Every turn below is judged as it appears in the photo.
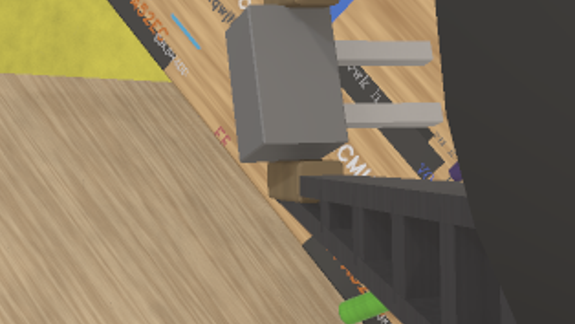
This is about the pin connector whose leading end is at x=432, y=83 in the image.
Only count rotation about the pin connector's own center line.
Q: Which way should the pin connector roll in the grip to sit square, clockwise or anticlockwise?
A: Clockwise
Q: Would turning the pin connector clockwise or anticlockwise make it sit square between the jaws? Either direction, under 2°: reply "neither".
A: Clockwise
